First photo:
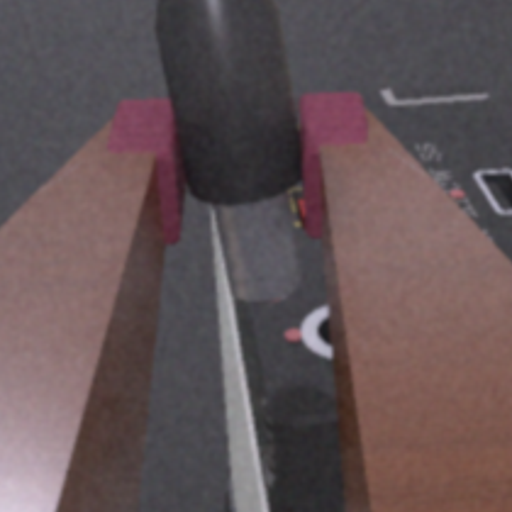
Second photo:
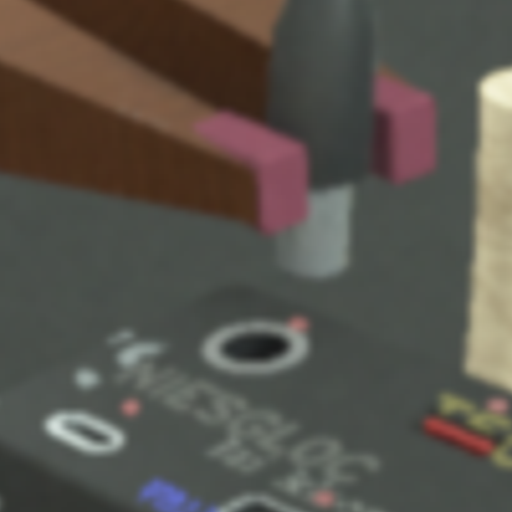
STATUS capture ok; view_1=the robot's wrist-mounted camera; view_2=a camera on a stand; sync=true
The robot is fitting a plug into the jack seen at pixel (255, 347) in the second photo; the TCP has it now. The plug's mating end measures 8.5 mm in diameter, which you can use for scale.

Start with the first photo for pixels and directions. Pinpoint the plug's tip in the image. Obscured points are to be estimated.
(267,291)
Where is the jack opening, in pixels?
(355,330)
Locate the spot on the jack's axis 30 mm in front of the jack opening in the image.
(353,90)
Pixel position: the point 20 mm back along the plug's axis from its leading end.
(237,127)
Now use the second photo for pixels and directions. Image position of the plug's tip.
(309,271)
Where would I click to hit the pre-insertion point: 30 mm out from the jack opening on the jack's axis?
(240,129)
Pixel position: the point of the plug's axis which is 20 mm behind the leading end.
(319,123)
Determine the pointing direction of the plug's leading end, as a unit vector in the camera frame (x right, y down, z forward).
[0.05, 0.91, 0.41]
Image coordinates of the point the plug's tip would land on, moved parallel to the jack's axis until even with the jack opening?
(312,318)
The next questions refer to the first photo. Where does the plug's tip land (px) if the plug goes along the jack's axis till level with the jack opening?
(270,340)
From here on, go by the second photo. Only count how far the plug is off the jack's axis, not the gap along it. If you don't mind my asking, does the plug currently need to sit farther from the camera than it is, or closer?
closer
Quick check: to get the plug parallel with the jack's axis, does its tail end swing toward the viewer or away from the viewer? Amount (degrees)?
toward, 2.5°
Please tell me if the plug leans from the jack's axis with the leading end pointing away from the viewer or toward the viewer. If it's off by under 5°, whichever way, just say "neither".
neither
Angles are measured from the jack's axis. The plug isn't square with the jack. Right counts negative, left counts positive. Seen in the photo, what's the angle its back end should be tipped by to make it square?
6.3°
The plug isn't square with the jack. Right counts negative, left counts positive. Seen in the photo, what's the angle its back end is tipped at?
-6.3°
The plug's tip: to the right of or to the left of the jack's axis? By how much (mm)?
right, 7.2 mm
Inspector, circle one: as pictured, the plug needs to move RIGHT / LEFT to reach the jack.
Left
